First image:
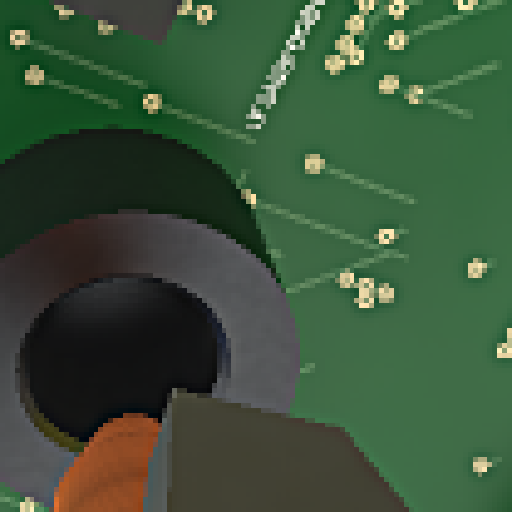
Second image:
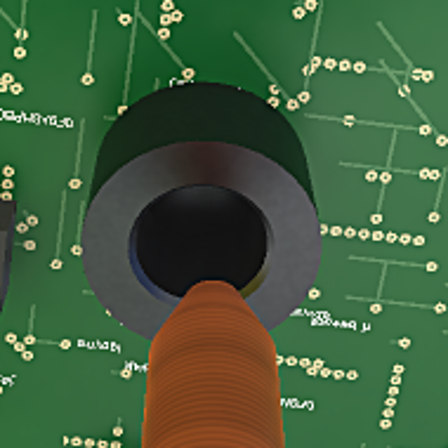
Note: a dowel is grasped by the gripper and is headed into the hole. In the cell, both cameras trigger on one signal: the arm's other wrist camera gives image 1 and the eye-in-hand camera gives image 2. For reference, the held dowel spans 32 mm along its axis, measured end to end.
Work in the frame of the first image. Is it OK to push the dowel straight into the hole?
Yes. It's lined up and straight, so push it straight in.
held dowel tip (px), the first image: (132, 451)
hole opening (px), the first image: (123, 370)
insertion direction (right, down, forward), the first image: [-0.02, -0.38, 0.92]
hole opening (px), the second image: (201, 248)
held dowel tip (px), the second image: (212, 304)
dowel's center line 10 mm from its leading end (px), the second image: (212, 415)
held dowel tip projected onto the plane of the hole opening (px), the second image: (211, 250)
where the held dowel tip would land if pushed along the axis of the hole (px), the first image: (117, 382)
